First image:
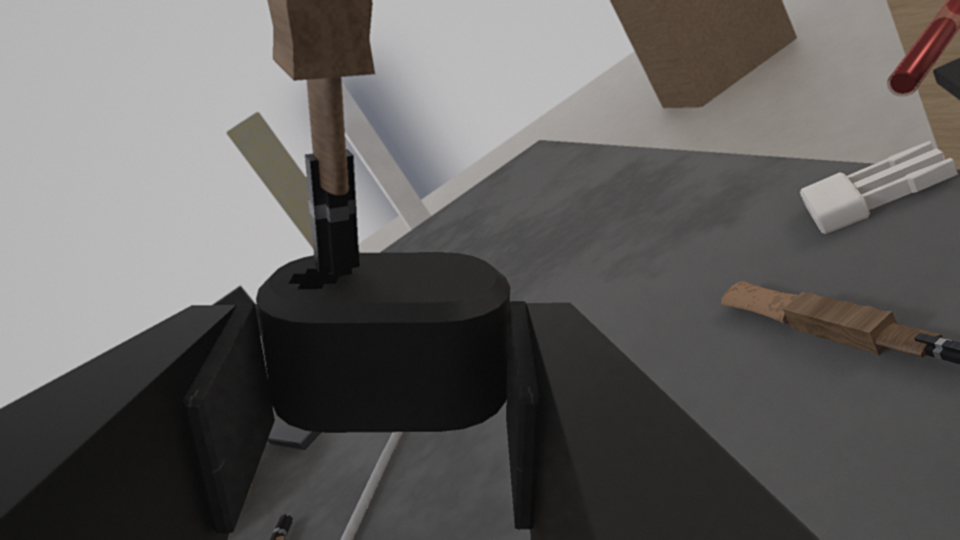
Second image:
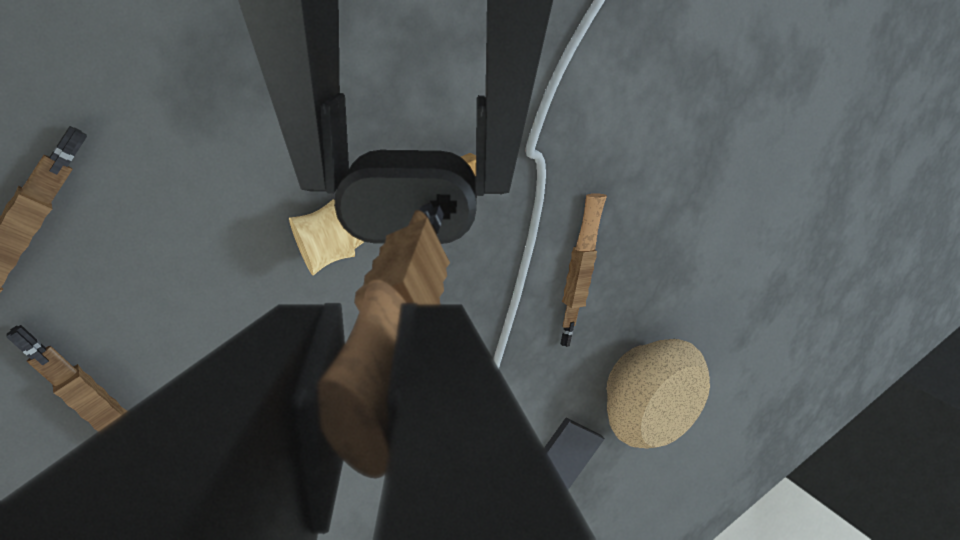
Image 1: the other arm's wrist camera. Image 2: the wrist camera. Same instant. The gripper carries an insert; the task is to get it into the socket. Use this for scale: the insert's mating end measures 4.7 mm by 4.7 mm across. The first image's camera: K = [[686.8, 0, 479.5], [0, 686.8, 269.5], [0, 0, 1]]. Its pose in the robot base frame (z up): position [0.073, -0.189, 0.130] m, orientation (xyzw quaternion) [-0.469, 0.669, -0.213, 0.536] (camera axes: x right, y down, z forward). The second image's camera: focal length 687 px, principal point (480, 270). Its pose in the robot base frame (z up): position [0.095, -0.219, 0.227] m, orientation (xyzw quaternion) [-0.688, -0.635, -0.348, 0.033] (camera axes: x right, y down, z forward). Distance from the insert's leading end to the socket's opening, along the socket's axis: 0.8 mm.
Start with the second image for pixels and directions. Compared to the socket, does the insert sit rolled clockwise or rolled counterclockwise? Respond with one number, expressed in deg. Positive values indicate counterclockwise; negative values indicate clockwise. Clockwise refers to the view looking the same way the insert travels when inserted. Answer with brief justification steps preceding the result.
Across its leading end, its midline runs from (426, 203) to (436, 224)
Matched to the socket, that would run from (431, 202) to (431, 225)
So it's rolled about 26° counterclockwise
So: 26

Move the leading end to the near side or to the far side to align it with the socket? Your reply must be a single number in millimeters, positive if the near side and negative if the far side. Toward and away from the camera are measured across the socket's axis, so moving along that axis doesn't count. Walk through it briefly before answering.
The second image: leading end at (431, 214), socket at (443, 206)
The first image: leading end at (337, 266), socket at (314, 278)
Let g be the gap along the axis, d the offset away from the second image's camera, and s the offset to the right in the second image
s ≈ -2.2 mm
In the second image it looks 1.8 mm out along the axis: 0.33 g + 0.94 d + 0.02 s = 1.8
In the first image it looks 1.1 mm out along the axis: 0.9 g + 0.39 d + 0.17 s = 1.1
Solving: g = 0.9 mm, d = 1.6 mm
So: 1.6

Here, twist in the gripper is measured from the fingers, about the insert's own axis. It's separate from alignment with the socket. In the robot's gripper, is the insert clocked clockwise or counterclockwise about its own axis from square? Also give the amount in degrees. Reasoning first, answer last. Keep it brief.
Across its leading end, its midline runs from (426, 203) to (436, 224)
Square in the fingers, that would run from (431, 202) to (431, 225)
So it's rolled about 25° counterclockwise
So: counterclockwise, 25°

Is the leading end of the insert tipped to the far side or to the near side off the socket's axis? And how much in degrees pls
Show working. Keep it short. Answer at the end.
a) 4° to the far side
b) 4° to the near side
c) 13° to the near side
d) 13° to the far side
Leading end at (431, 214)
50 mm back along its center line: (395, 312)
If it were straight, that would be at (408, 337)
The difference has a component of 22.3 px to the near side
At about 6.45 px/mm, that's 22.3 / 6.45 = 3.5 mm
Its back end leans asin(3.5 / 50) = 4° that way, so its leading end points to the far side
So: a

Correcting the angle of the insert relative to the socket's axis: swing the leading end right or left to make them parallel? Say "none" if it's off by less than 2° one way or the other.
left

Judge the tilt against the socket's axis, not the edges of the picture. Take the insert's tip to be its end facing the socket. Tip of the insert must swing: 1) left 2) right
1

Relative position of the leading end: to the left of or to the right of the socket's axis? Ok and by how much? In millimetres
left, 2.2 mm
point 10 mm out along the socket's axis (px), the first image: (305, 195)
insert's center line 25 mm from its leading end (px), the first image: (321, 44)
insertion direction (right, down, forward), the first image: [0.00, 0.90, 0.43]
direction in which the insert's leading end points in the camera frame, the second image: [0.03, -0.34, 0.94]
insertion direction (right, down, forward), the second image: [0.00, -0.41, 0.91]
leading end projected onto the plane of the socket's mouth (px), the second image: (431, 212)
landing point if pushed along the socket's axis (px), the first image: (338, 273)

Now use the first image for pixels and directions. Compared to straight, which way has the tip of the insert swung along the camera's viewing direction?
Away from the camera

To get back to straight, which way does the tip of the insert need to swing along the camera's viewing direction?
Toward the camera
